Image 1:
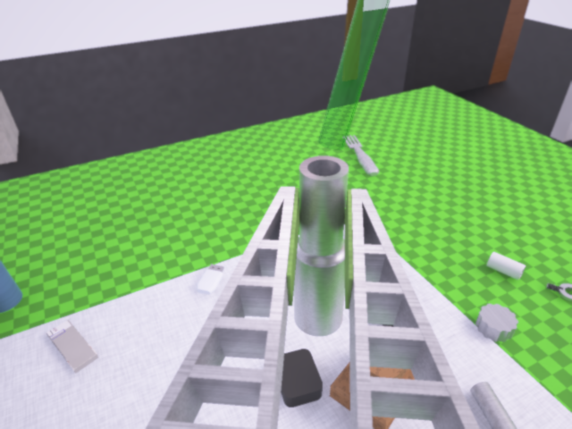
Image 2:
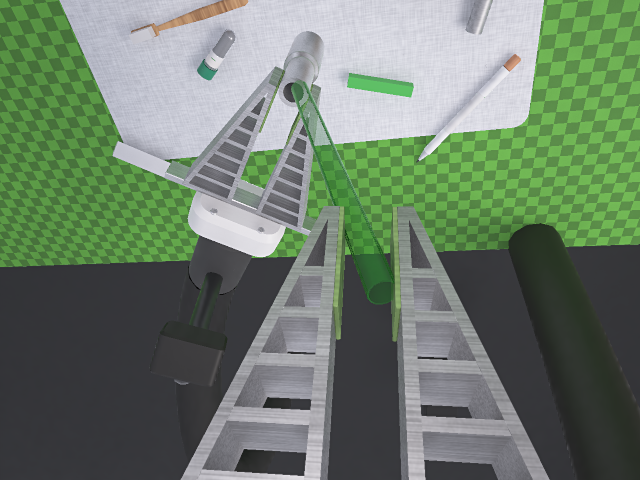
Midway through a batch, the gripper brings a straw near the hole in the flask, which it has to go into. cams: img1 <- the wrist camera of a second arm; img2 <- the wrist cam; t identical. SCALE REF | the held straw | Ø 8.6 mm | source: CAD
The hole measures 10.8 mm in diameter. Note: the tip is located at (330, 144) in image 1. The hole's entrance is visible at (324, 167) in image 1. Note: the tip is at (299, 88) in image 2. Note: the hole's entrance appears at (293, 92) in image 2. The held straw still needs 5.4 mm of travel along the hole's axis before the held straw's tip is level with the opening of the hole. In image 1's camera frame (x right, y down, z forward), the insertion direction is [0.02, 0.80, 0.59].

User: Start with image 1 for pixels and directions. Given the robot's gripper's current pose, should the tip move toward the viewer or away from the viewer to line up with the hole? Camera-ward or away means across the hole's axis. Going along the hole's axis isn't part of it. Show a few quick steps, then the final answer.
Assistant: Image 1: tip at (330, 144), hole at (324, 167)
Image 2: tip at (299, 88), hole at (293, 92)
Let g be the gap along the axis, d the offset away from image 1's camera, and s the offset to the right in image 1
s ≈ 1.9 mm
In image 1 it looks 7.5 mm out along the axis: 0.87 g + 0.5 d = 7.5
In image 2 it looks -2.9 mm out along the axis: 0.4 g - 0.92 d + 0.07 s = -2.9
Solving: g = 5.4 mm, d = 5.6 mm
Final answer: Toward
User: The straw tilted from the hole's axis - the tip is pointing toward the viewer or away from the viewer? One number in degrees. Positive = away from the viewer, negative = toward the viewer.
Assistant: -8
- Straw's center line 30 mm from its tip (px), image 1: (359, 48)
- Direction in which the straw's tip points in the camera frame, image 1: [-0.22, 0.84, 0.49]
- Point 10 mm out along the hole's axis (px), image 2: (290, 100)
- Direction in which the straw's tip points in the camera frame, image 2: [-0.18, -0.60, 0.78]
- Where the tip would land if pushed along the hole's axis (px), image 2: (300, 84)
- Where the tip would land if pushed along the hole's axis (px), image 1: (330, 159)
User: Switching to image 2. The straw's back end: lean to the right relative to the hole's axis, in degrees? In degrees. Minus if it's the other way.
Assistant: 14
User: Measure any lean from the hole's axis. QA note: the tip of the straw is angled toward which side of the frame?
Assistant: Left
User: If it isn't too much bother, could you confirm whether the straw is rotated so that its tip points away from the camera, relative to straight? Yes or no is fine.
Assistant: Yes
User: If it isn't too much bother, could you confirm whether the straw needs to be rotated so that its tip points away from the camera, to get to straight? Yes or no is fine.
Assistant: No
